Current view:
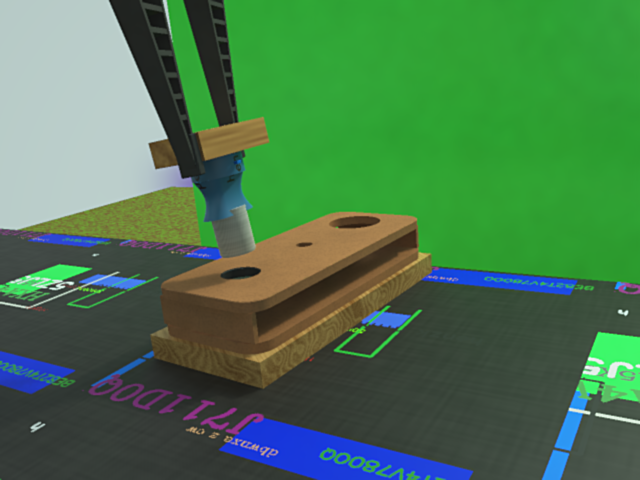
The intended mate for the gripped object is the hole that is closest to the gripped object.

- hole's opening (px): [240, 273]
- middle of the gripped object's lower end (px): [238, 252]
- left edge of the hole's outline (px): [221, 275]
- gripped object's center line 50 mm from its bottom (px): [215, 161]
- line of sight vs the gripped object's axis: 79 degrees
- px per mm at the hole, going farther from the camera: 0.5
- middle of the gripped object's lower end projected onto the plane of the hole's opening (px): [240, 273]
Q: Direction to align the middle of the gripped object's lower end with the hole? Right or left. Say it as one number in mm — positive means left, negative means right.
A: 0.1
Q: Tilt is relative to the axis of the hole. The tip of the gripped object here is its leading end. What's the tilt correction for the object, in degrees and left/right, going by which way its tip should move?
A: 7° left
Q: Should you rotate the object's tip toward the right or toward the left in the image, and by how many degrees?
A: Toward the left, 7°
